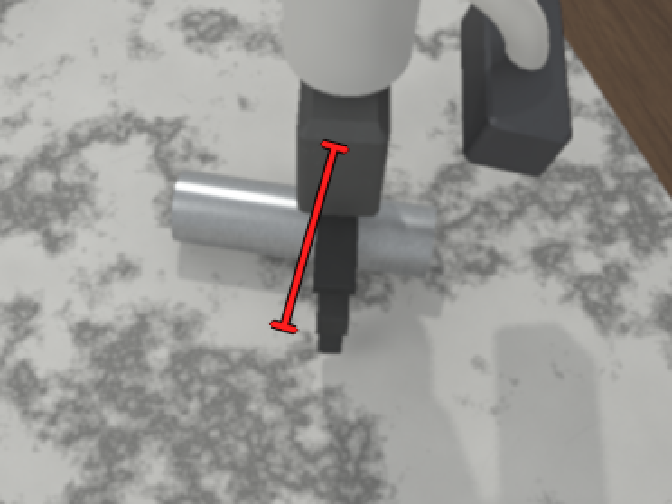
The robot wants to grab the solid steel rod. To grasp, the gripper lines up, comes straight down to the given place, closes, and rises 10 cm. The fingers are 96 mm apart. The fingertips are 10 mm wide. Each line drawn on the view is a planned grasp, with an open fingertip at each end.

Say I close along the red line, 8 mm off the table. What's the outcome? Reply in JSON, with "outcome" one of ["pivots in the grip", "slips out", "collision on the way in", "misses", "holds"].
{"outcome": "holds"}
